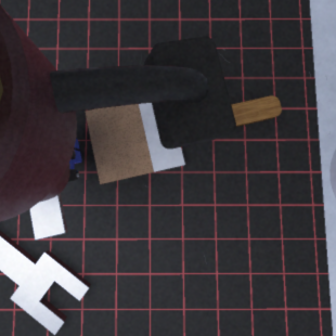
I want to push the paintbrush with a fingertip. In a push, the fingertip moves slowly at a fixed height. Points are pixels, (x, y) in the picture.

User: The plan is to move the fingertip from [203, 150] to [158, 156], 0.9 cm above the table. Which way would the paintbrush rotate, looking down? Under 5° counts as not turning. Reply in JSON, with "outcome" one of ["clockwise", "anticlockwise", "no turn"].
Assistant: {"outcome": "clockwise"}
